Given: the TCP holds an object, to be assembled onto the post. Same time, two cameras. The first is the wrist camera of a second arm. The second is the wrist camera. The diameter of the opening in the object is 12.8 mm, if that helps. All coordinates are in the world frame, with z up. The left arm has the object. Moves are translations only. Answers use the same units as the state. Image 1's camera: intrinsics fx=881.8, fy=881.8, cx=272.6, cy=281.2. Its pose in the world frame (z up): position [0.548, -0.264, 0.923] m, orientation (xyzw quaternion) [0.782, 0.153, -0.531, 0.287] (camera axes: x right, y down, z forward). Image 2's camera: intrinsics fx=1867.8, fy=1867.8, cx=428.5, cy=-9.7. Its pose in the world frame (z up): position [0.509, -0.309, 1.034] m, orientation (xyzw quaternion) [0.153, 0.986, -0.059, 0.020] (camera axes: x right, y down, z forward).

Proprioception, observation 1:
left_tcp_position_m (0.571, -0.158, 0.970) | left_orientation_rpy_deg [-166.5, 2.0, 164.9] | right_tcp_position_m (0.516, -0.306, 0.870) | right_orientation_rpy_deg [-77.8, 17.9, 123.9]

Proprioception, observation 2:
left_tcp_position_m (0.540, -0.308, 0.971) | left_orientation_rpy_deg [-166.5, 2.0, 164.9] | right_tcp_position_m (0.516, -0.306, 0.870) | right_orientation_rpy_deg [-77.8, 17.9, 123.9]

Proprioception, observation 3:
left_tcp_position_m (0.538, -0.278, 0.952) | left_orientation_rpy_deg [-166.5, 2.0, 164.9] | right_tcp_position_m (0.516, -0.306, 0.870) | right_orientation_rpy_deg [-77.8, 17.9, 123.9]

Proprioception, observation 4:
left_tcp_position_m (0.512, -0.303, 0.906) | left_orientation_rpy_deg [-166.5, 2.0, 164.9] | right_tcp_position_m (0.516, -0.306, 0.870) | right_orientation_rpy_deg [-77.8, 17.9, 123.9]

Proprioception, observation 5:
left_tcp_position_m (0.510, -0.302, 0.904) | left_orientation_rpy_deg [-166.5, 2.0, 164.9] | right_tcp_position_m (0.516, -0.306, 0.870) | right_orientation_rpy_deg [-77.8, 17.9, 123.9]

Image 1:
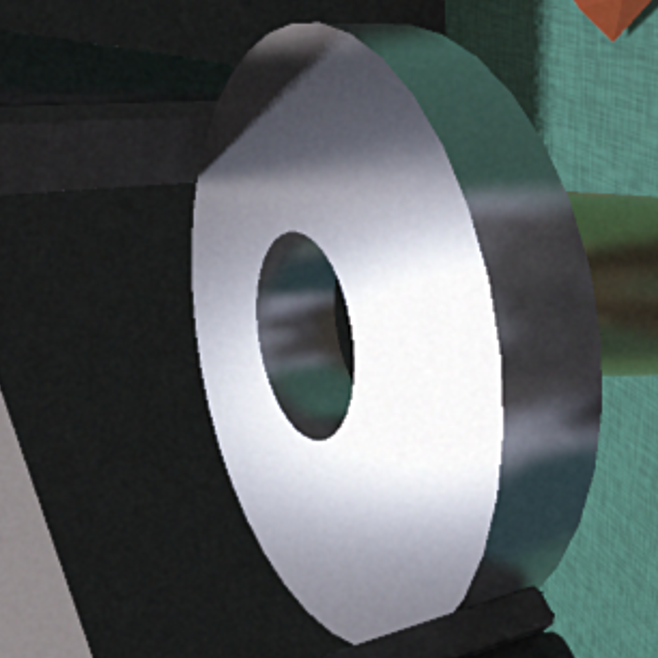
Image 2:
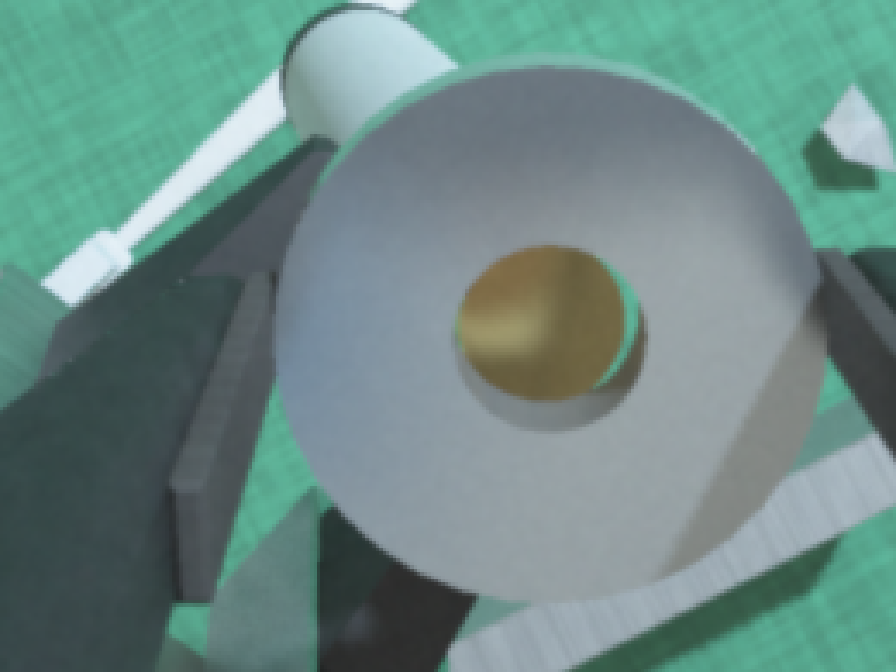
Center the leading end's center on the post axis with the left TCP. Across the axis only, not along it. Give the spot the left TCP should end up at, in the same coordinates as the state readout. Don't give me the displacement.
(0.510, -0.299, 0.903)
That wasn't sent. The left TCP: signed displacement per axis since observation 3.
(-0.028, -0.024, -0.048)
